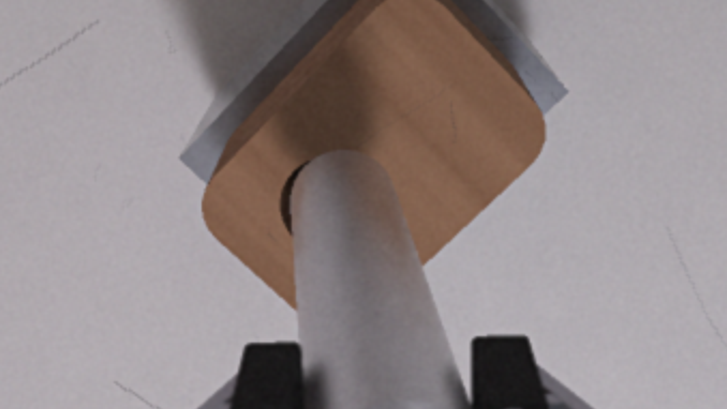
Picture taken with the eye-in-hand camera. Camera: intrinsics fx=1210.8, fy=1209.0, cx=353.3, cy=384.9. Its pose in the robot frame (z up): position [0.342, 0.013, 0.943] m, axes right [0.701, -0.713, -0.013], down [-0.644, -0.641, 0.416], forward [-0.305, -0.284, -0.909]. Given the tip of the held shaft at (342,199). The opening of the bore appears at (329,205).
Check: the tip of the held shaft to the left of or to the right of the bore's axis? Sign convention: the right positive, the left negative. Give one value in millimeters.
2
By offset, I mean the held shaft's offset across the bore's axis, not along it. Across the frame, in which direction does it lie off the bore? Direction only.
right
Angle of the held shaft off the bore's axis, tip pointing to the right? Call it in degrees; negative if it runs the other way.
-4
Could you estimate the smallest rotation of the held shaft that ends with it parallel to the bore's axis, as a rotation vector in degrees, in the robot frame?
[-3, -3, 0]
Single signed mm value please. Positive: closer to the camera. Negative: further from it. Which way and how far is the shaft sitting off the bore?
5
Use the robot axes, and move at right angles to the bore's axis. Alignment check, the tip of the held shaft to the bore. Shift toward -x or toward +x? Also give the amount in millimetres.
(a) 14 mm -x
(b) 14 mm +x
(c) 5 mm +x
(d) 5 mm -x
d
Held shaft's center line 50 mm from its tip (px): (364,304)
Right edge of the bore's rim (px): (379,210)
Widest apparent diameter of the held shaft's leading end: 88 px
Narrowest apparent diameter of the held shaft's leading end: 85 px
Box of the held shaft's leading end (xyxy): [299, 156, 386, 241]
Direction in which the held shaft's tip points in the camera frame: [-0.06, -0.42, 0.91]
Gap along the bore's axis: 14 mm
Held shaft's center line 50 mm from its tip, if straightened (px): (335,303)
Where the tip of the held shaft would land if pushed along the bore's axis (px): (344,178)
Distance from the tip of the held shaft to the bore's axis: 6 mm
